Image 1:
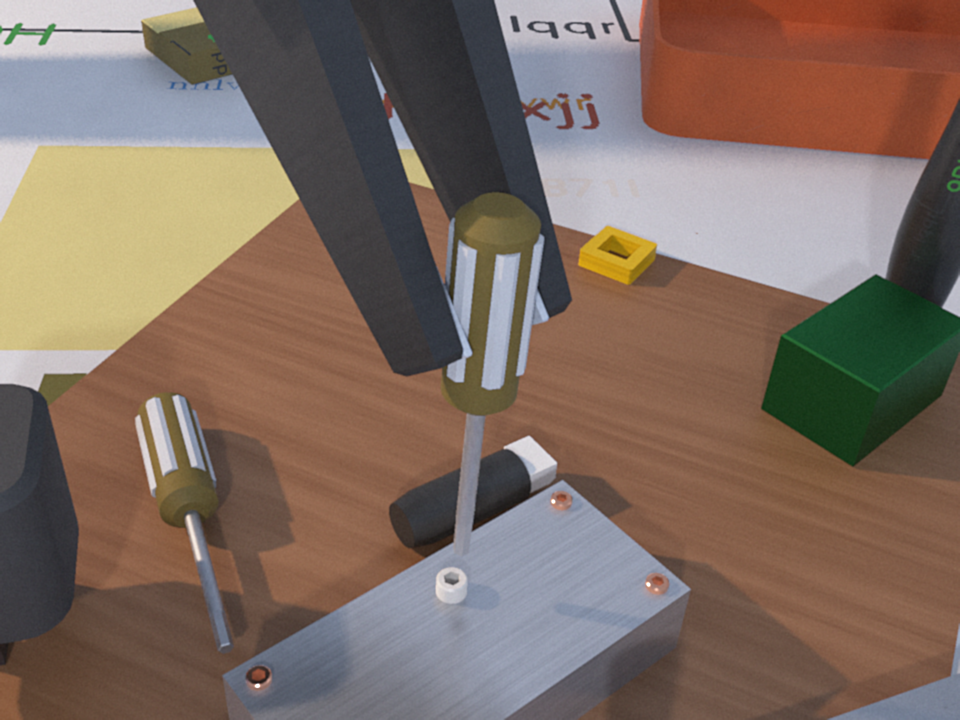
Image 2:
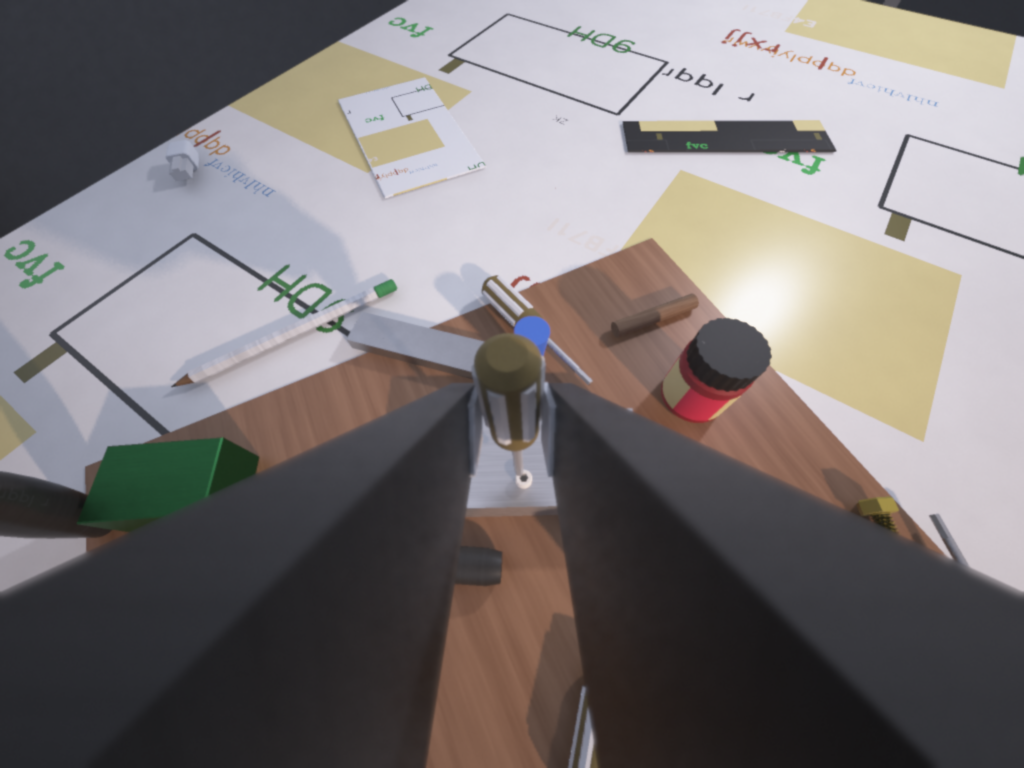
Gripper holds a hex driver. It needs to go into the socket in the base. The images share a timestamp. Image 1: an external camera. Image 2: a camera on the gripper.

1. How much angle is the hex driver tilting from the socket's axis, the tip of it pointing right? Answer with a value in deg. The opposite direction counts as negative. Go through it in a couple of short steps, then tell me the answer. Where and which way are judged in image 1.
Tip at (460, 550)
50 mm back along its center line: (480, 376)
If it were straight, that would be at (470, 376)
The difference has a component of 9.9 px right
At about 5.21 px/mm, that's 9.9 / 5.21 = 1.9 mm
Its upper end leans asin(1.9 / 50) = 2° that way, so its tip points left
Answer: -2
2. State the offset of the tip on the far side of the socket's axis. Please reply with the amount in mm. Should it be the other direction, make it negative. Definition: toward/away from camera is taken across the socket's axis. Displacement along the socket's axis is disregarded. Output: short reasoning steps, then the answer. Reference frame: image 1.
Image 1: tip at (460, 550), socket at (452, 578)
Image 2: tip at (519, 472), socket at (523, 477)
Let g be the gap along the axis, d the offset away from image 1's camera, and s the offset to the right in image 1
s ≈ 1.6 mm
In image 1 it looks 6.0 mm out along the axis: 0.64 g + 0.77 d = 6.0
In image 2 it looks 2.1 mm out along the axis: 0.25 g - 0.79 d + 0.56 s = 2.1
Solving: g = 8.1 mm, d = 1.0 mm
Answer: 1.0
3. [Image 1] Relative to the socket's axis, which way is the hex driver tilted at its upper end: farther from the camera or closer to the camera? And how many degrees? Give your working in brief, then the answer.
If it were straight, the hex driver would be seen about 41° from end-on
It's seen about 42° from end-on
Its upper end leans 42 - 41 = 1° farther from the camera, so its tip points closer to the camera
Answer: 1° farther
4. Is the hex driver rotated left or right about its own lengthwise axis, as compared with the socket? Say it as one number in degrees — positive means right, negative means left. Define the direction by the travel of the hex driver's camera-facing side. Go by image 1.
-1
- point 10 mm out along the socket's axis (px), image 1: (453, 548)
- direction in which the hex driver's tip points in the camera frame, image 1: [-0.08, 0.78, 0.62]
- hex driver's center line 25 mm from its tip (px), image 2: (517, 451)
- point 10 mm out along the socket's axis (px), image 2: (524, 471)
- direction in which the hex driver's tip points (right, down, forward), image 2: [0.04, 0.48, 0.88]
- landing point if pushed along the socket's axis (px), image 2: (519, 477)
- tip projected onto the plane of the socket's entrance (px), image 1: (459, 574)
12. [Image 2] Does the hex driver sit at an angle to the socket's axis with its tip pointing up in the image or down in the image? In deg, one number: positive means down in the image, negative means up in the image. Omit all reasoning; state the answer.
1
